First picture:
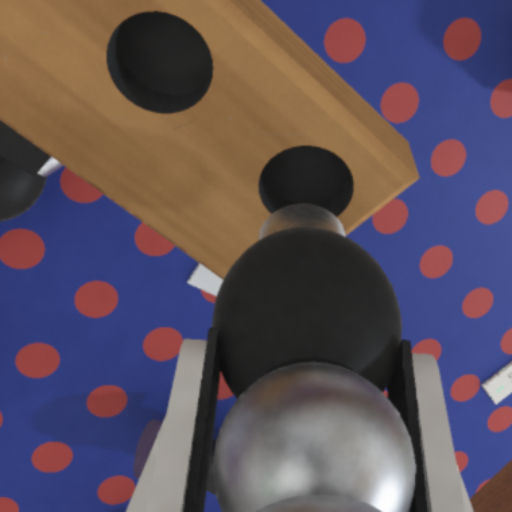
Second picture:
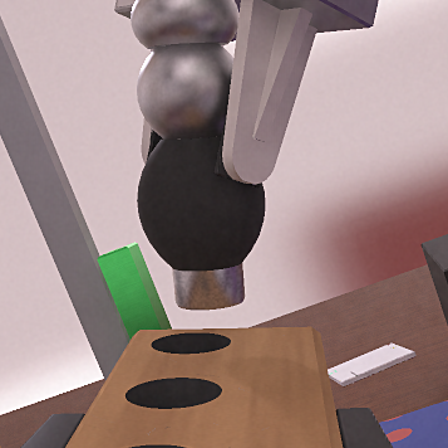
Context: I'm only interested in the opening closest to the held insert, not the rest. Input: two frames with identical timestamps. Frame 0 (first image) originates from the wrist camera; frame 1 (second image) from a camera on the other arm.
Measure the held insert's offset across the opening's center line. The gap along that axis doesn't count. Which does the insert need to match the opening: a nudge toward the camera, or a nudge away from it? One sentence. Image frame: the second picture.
It needs a nudge toward the camera.
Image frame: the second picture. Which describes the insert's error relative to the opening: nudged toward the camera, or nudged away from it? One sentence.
It's nudged away from the camera.
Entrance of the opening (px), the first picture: x=306, y=187
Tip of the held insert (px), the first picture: x=301, y=238
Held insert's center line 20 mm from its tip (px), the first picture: x=306, y=320
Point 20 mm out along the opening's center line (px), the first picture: x=306, y=259
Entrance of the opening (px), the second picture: x=191, y=342
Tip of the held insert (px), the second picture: x=210, y=302
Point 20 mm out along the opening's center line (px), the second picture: x=186, y=248
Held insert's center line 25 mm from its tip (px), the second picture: x=199, y=182
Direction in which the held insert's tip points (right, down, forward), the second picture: [0.06, 0.96, 0.29]
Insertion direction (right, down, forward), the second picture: [0.01, 0.96, 0.29]
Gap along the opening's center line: 7.9 mm
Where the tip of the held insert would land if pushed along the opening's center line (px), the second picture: x=212, y=338
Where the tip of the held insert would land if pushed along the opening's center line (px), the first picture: x=301, y=212
